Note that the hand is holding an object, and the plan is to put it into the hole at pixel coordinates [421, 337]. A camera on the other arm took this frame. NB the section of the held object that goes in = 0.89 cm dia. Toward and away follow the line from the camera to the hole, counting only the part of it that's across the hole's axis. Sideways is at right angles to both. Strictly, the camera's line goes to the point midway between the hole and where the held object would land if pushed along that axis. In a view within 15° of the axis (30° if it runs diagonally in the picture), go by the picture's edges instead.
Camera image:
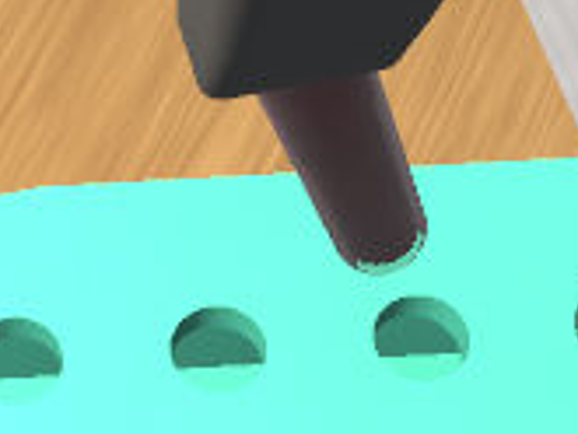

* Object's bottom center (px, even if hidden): [381, 233]
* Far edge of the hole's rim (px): [434, 297]
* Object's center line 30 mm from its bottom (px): [326, 103]
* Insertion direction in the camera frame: [0.01, 0.40, 0.92]
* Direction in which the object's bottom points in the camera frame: [0.30, 0.22, 0.93]

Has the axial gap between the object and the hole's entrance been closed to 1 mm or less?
No
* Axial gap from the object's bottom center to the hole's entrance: 0.0130 m
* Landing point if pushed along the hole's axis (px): [362, 298]
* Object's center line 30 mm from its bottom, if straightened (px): [438, 34]

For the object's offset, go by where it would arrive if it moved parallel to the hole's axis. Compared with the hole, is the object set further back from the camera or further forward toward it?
Further back

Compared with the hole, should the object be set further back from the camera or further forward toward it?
Further forward

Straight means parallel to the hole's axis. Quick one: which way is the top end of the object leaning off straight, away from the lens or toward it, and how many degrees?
Toward the lens, 15°

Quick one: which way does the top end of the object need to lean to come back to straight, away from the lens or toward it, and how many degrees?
Away from the lens, 15°

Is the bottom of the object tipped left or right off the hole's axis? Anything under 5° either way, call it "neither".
Right
